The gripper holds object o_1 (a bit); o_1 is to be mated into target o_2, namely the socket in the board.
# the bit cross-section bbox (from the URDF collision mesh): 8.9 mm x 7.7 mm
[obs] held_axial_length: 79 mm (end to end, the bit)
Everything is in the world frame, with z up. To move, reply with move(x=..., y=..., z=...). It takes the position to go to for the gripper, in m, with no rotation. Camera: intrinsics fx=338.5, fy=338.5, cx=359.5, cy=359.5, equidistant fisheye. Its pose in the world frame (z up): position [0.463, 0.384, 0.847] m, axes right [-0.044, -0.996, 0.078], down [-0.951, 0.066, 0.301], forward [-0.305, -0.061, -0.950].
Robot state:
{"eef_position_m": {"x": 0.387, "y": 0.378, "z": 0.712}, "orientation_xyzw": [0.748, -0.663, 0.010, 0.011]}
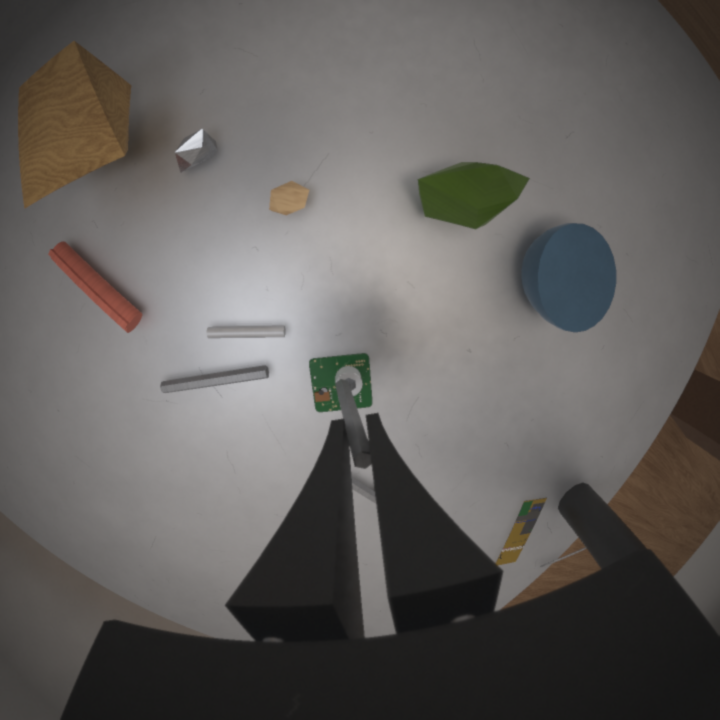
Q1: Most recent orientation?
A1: [0.748, -0.663, 0.010, 0.011]
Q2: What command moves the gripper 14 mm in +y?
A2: move(x=0.387, y=0.392, z=0.712)
